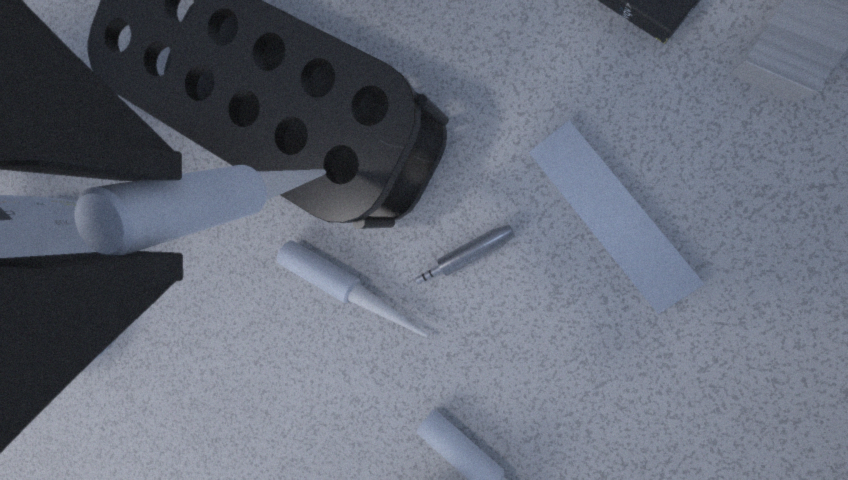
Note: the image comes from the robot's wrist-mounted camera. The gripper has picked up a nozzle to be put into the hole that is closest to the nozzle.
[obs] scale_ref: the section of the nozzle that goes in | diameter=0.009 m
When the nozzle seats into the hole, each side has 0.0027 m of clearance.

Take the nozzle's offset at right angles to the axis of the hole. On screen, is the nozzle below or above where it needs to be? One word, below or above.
below

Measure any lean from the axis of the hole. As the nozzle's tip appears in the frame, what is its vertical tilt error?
Tip tilted up

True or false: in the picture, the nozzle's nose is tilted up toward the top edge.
True

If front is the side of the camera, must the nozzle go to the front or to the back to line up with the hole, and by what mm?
To the back, 1 mm.

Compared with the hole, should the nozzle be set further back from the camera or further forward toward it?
Further back
